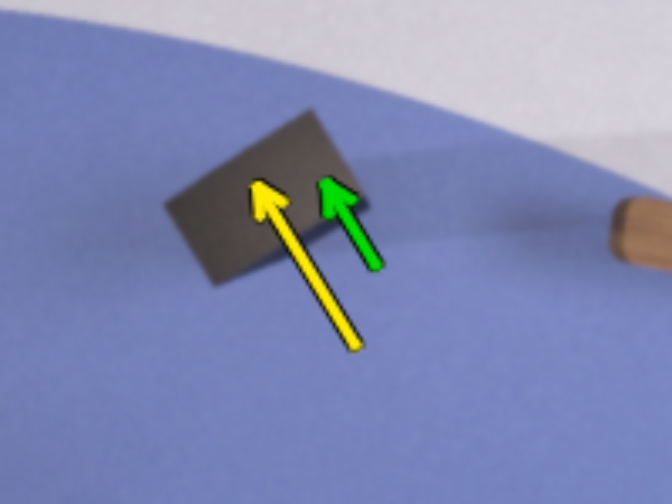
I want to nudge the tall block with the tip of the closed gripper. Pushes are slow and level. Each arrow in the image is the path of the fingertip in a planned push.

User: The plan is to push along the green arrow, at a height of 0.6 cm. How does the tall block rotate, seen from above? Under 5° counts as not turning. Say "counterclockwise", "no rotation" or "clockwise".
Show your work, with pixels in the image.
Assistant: The push goes from (376, 265) to (326, 184).
In the image, it goes mostly up.
The center of mass is at (296, 205). Projected to the push's height, it's at (313, 209).
The push's line passes right of the center of mass.
Pushing up, right of the center of mass, turns it counterclockwise.
Answer: counterclockwise
